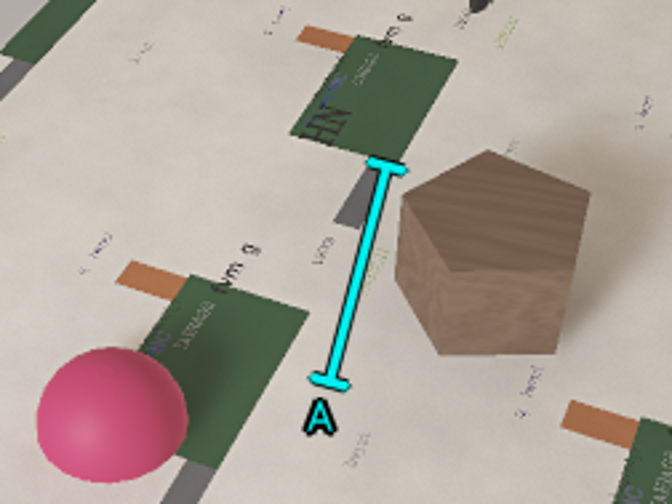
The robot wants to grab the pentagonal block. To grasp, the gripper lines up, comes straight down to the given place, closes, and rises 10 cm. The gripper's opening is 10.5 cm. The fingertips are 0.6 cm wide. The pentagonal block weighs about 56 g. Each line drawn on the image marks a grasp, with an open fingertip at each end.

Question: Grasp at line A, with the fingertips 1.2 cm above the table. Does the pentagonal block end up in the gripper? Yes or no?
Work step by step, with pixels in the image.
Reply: Open fingertips: (329, 381) and (386, 166)
Way in: clear.
Between the pads: nothing. They close 0.7 cm to the side of it.
Answer: No
